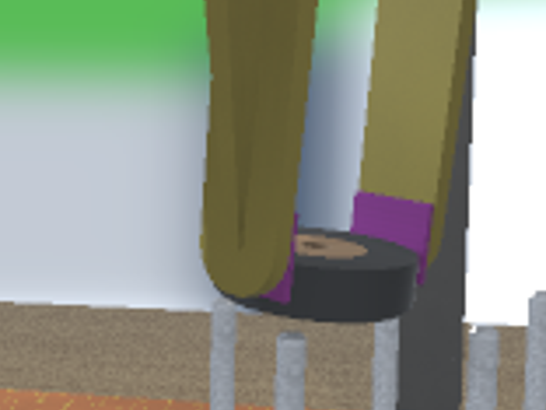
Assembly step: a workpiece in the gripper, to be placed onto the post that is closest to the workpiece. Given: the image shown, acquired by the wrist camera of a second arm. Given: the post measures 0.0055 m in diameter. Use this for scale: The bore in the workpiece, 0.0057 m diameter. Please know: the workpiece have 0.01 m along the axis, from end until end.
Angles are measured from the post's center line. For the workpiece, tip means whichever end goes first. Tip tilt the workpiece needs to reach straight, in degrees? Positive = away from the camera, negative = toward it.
-5°
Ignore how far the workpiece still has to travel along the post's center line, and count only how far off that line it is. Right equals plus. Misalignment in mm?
3 mm
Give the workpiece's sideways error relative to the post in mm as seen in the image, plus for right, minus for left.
+3 mm
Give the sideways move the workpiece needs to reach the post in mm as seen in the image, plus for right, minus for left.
-3 mm
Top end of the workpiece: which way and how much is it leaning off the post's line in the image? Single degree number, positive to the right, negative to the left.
4°
